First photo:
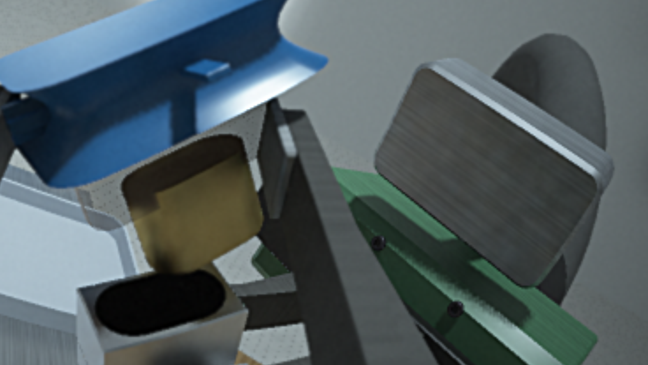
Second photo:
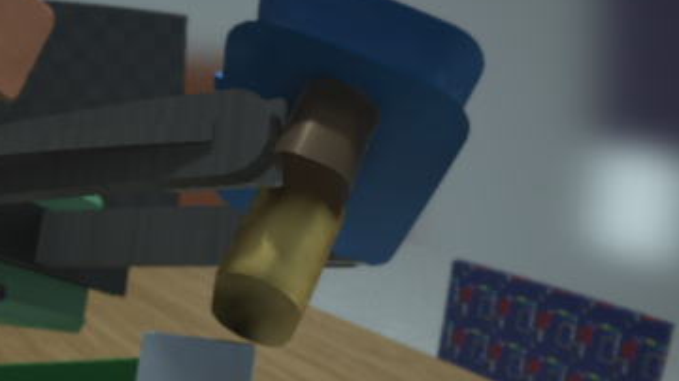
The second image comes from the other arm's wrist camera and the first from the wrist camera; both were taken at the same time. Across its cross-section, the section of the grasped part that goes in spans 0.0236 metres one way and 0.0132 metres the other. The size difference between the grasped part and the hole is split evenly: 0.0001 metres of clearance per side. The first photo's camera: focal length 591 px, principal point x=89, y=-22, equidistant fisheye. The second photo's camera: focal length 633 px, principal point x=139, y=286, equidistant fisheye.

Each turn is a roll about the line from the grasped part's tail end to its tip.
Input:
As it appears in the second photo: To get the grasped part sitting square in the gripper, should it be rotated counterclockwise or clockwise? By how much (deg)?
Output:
Counterclockwise, 26°
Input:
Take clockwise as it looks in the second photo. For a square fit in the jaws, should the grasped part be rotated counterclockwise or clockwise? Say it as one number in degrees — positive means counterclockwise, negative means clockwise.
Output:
26
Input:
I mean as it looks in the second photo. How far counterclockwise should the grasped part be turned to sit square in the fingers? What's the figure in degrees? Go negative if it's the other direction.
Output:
26
